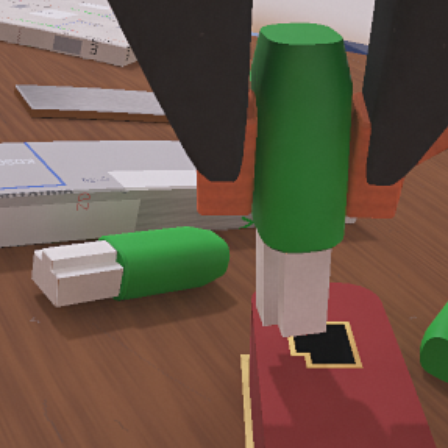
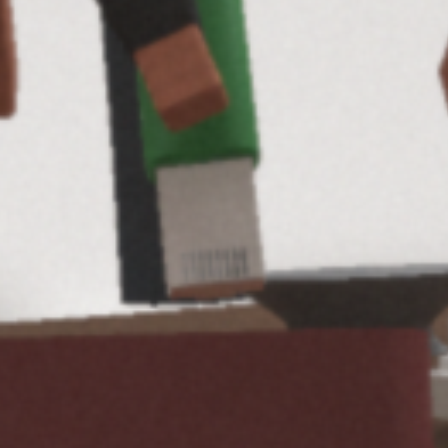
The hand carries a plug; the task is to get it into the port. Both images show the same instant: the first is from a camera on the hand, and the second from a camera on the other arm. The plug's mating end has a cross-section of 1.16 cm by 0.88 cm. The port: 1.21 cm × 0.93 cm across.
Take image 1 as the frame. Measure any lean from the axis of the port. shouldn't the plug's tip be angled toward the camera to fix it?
yes
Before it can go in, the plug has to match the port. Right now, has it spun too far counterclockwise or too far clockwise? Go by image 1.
counterclockwise
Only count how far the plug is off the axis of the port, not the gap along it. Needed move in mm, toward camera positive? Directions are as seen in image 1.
-3.6 mm
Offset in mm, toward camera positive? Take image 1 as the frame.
3.6 mm
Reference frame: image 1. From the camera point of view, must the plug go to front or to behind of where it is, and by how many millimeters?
To behind, 3.6 mm
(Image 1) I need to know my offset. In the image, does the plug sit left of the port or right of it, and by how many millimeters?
Left of it, 5.9 mm
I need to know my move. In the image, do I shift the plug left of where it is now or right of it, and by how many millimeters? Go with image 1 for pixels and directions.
Right of it, 5.9 mm
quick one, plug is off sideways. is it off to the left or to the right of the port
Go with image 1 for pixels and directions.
to the left
